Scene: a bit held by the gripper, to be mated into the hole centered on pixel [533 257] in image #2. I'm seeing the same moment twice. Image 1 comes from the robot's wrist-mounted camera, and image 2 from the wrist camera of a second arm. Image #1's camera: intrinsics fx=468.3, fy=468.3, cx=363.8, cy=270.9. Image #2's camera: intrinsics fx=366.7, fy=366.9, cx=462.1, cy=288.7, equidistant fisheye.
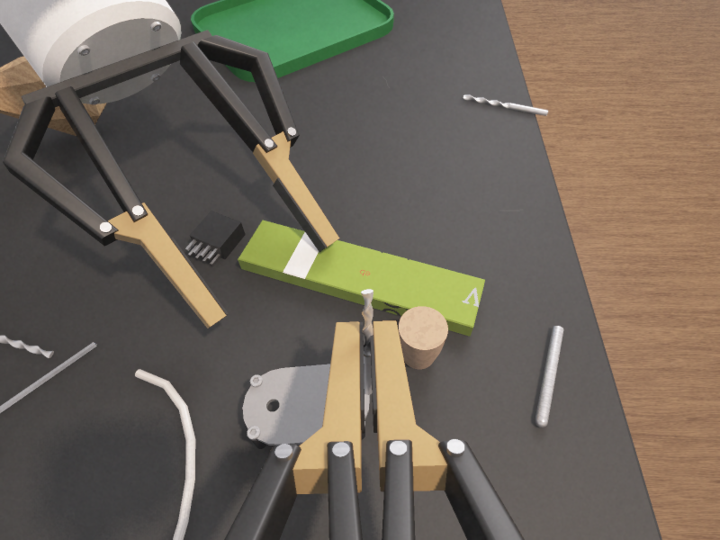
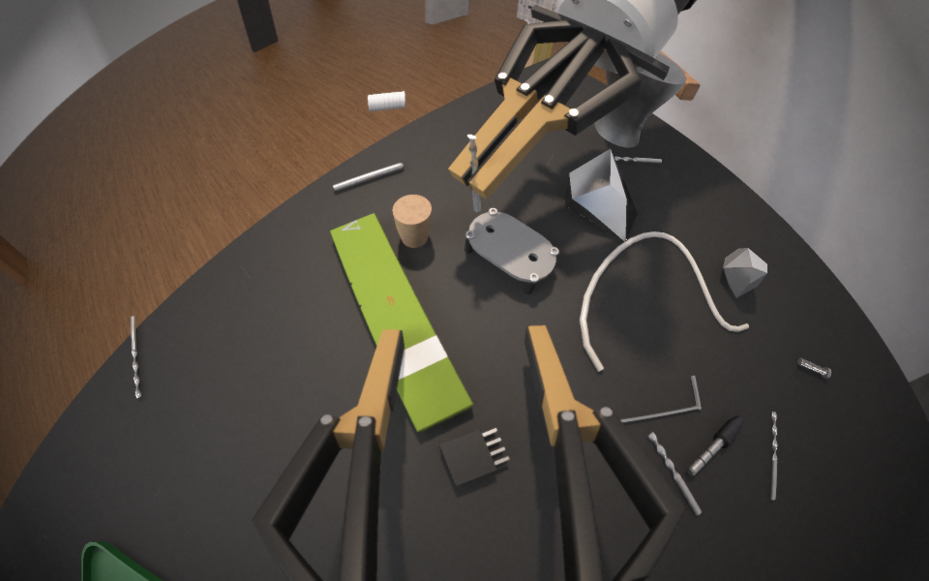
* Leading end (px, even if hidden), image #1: (368, 391)
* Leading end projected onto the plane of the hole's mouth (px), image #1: (368, 398)
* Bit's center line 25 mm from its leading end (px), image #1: (367, 356)
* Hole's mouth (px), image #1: (272, 405)
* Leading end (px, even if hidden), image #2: (477, 209)
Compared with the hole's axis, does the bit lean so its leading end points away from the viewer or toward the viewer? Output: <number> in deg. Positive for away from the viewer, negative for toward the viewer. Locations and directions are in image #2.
9.1
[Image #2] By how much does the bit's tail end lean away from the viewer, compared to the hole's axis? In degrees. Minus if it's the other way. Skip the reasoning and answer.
-9.1
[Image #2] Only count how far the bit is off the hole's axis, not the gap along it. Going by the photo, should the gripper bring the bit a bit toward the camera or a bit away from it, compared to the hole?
A bit toward the camera, 17 mm.
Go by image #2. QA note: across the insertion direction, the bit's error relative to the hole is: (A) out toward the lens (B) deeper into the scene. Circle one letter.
B
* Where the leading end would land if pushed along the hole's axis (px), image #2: (476, 218)
